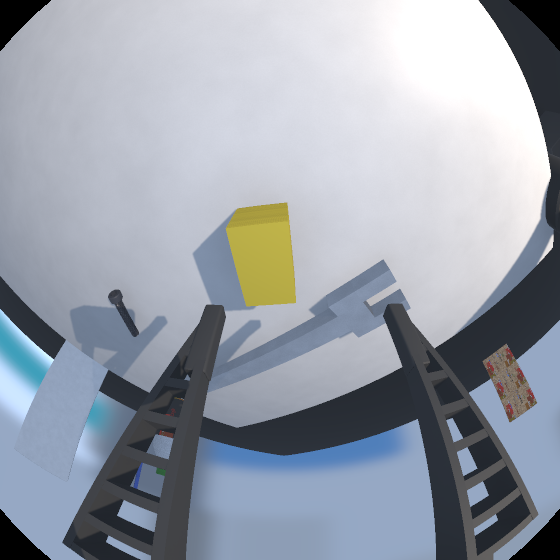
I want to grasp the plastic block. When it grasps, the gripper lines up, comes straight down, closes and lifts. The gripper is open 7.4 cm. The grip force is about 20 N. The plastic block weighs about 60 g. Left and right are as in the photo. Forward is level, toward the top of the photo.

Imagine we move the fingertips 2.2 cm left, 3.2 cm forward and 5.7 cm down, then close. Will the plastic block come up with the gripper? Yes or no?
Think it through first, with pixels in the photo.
Open fingertips: (204, 204) and (328, 201)
Their height above the table: 1.7 cm
Way in: clear.
Between the pads: nothing. They close 0.3 cm to the side of it.
Answer: No
